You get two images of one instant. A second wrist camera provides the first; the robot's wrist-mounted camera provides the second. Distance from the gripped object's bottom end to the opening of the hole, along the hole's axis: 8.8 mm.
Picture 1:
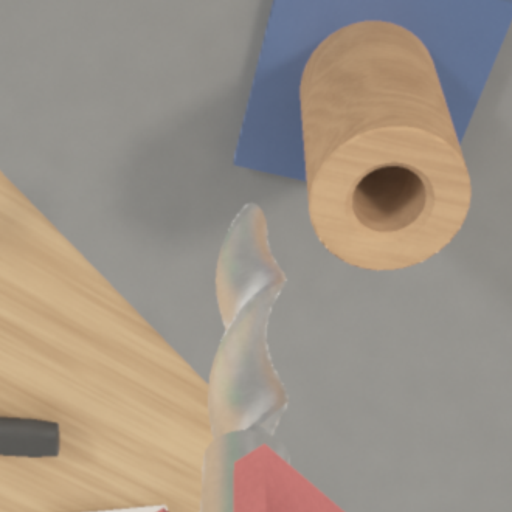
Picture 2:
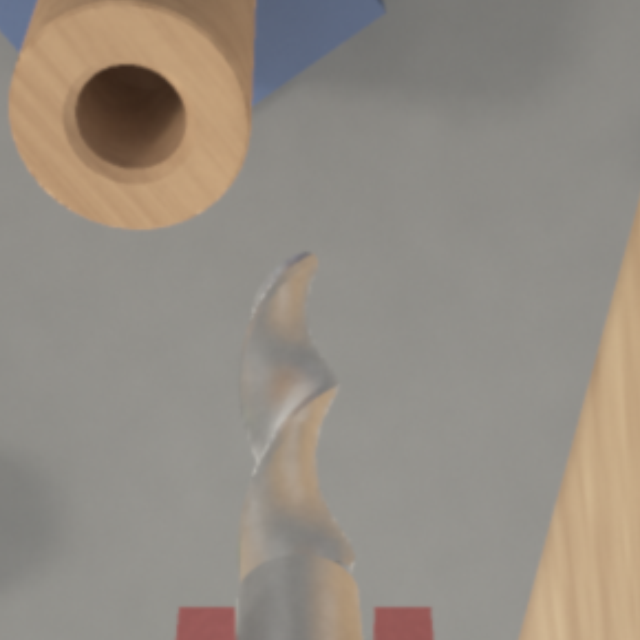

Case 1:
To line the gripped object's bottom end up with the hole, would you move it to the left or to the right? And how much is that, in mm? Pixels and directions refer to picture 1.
Right, 20.8 mm

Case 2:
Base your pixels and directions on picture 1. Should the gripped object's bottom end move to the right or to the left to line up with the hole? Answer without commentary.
Right

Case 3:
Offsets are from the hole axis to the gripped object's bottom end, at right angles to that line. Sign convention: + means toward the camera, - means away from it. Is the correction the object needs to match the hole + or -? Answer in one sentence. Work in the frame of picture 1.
The correction is -.

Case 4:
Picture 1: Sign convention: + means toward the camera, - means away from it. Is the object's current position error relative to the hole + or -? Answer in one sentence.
The error is +.

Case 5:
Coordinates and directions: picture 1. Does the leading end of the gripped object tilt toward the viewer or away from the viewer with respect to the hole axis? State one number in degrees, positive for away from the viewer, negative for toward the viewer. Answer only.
-1

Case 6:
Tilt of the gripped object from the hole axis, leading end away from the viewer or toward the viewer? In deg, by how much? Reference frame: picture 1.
Toward, 1°

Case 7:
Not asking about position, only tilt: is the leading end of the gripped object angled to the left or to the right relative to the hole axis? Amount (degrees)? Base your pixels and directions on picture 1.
Right, 1°
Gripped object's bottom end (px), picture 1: x=252, y=231
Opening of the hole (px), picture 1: x=389, y=203
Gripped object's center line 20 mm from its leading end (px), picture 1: x=250, y=314
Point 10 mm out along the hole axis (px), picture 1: x=396, y=238
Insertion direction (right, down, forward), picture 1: [0.01, -0.69, 0.72]
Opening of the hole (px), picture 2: x=130, y=122
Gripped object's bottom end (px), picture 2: x=284, y=286
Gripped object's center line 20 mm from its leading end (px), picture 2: x=289, y=398
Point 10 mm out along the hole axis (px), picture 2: x=122, y=169
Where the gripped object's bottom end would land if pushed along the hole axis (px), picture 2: x=284, y=244
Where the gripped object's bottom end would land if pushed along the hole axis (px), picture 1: x=252, y=201

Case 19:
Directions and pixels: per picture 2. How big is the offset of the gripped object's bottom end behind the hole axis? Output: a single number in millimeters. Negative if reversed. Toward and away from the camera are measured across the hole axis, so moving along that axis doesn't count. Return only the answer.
12.1

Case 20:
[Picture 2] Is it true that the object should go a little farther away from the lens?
No

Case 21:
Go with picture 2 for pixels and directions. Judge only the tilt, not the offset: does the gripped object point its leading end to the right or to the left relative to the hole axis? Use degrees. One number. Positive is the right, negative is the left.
-1

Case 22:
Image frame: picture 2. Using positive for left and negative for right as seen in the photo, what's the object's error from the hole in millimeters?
-17.2 mm
